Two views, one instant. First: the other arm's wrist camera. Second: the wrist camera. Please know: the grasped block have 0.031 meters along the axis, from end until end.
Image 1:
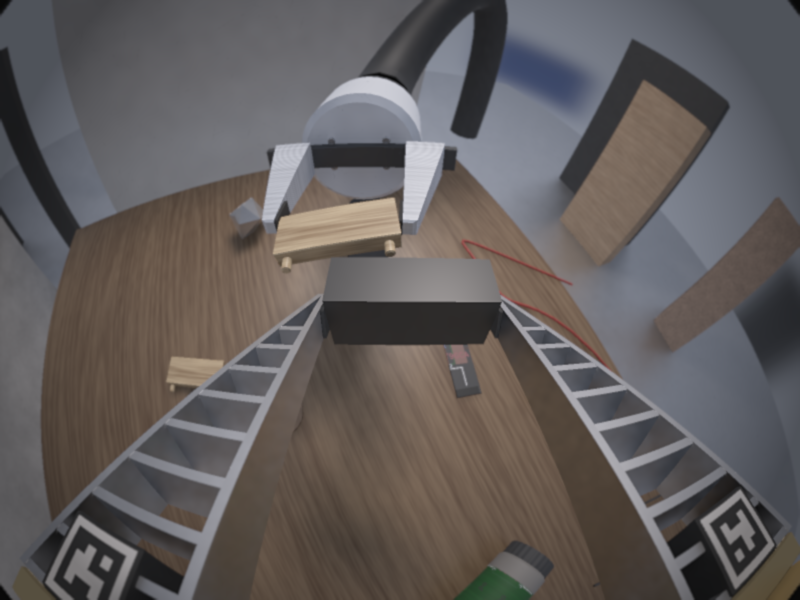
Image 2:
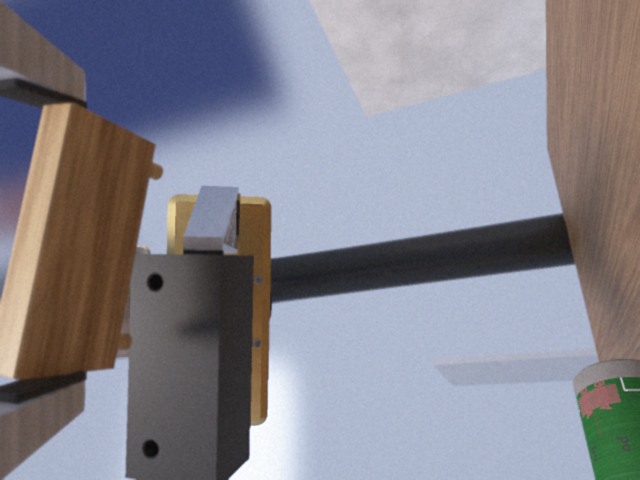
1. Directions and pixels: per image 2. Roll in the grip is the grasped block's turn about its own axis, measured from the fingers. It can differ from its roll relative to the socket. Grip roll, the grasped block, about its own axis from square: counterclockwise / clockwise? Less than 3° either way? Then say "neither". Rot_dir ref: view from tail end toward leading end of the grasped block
clockwise
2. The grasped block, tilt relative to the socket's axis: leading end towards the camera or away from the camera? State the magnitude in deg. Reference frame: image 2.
towards, 5°
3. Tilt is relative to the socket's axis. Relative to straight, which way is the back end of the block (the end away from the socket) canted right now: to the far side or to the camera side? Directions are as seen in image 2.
Far side
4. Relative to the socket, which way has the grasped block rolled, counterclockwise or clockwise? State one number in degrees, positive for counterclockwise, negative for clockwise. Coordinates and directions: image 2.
-5
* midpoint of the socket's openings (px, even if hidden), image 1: (409, 272)
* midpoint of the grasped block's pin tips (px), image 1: (336, 262)
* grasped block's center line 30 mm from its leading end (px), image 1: (337, 214)
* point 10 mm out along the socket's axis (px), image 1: (408, 254)
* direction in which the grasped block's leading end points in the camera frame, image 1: [0.13, 0.83, -0.55]
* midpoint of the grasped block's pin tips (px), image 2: (143, 255)
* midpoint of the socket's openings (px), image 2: (152, 365)
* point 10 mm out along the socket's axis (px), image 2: (127, 374)
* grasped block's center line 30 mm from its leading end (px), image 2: (33, 235)
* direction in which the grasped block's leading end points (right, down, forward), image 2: [0.37, 0.16, 0.91]
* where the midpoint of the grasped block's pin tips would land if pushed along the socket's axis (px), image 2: (155, 255)
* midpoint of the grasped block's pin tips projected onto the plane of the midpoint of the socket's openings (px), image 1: (335, 271)
